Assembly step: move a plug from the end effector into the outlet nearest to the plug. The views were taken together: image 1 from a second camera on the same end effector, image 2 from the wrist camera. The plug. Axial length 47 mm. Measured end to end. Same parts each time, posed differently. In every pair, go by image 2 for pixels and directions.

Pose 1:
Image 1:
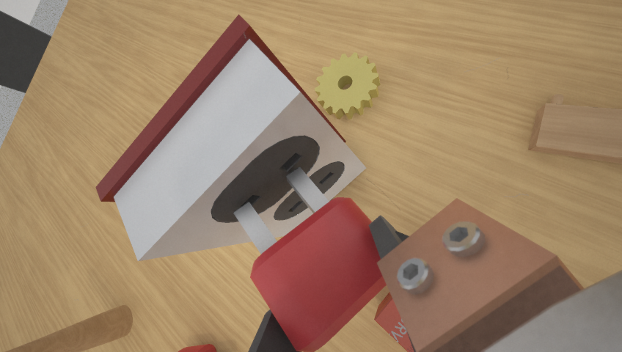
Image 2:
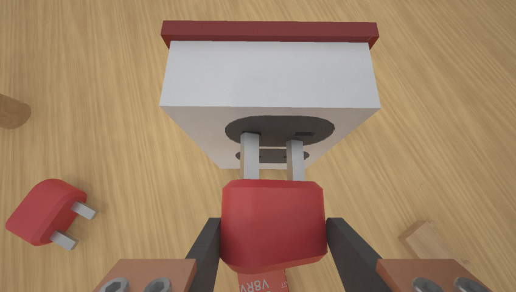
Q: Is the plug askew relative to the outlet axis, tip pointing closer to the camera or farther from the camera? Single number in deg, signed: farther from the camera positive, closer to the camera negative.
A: -3.5
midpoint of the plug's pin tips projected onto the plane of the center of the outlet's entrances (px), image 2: (273, 134)

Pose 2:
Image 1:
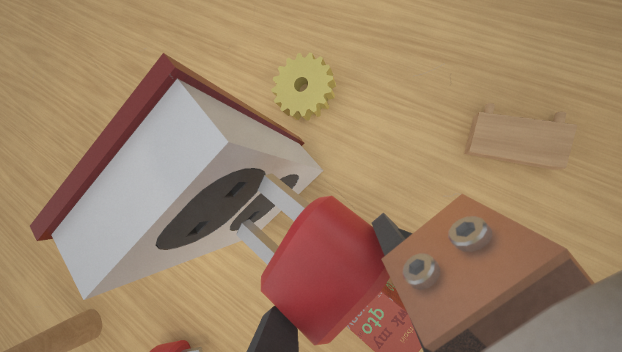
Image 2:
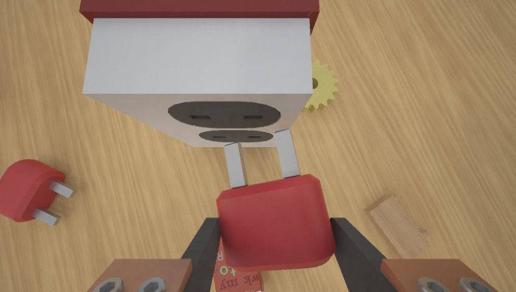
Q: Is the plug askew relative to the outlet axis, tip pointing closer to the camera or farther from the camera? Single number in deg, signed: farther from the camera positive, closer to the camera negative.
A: +1.6
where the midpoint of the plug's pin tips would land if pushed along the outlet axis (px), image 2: (256, 117)
